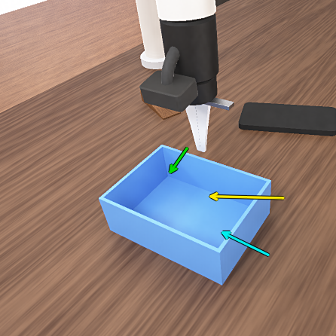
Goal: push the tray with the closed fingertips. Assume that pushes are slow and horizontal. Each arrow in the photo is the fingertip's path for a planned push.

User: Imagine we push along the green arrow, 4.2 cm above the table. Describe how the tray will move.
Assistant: It slides, and turns counterclockwise by about 10° (seen from above).
